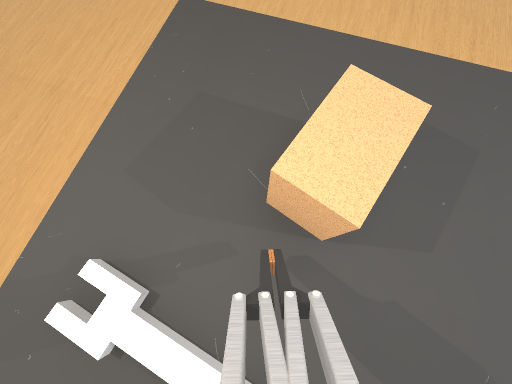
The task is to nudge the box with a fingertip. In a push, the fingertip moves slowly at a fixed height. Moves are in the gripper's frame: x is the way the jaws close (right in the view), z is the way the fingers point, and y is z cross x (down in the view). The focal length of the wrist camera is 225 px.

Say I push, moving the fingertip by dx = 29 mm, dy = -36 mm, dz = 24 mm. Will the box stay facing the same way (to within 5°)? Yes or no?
Yes
